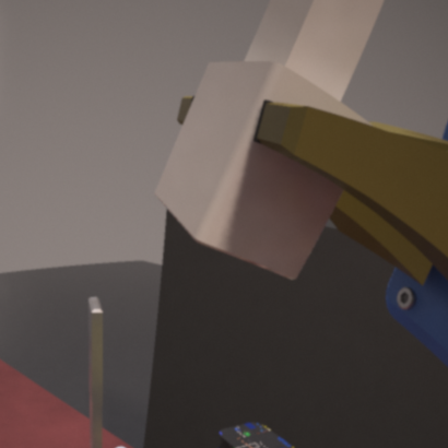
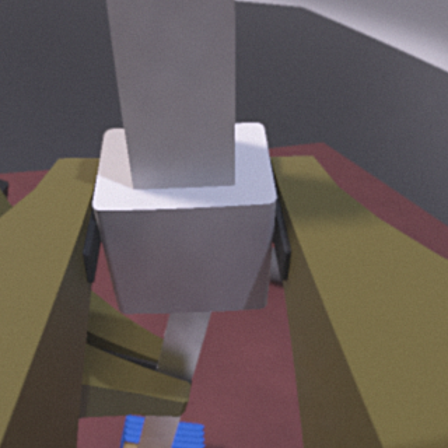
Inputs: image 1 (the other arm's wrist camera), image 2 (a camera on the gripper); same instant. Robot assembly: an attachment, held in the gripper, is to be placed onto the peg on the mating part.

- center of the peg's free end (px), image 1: (95, 302)
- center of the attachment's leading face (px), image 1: (219, 232)
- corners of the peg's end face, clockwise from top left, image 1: (88, 296), (98, 296), (102, 309), (91, 309)
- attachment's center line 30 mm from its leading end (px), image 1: (318, 14)
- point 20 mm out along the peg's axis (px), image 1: (95, 141)
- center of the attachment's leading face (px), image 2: (192, 272)
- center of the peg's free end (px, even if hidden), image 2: (200, 270)
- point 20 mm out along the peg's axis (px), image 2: (228, 161)
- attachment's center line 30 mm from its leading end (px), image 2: (178, 82)
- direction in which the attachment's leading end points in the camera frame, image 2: [0.04, 0.83, 0.55]
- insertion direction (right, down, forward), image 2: [-0.20, 0.94, 0.27]
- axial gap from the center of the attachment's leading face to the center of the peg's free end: 9.5 mm
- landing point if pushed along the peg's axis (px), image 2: (178, 325)
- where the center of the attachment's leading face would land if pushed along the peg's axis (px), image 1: (214, 308)

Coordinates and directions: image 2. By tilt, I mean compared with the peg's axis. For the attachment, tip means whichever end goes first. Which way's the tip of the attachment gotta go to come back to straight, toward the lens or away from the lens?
Toward

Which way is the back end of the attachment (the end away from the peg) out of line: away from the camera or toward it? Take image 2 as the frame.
Toward it

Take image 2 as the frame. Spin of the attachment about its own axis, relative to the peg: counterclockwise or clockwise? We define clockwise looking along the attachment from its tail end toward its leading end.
counterclockwise

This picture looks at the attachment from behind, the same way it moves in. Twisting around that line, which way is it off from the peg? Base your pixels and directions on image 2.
Counterclockwise.

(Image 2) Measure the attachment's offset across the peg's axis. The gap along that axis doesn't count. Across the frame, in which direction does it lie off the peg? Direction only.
left

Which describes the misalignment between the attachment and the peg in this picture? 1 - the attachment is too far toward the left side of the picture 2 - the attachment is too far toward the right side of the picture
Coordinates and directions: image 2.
1

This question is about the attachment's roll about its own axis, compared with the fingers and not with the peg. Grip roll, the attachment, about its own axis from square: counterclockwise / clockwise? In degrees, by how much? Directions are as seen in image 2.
0 degrees

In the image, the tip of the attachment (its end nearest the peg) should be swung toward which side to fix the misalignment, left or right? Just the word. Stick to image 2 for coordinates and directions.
left

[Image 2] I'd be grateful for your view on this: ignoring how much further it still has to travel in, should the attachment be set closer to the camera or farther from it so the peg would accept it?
farther

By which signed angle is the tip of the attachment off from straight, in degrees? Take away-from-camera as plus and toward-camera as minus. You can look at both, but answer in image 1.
+9°
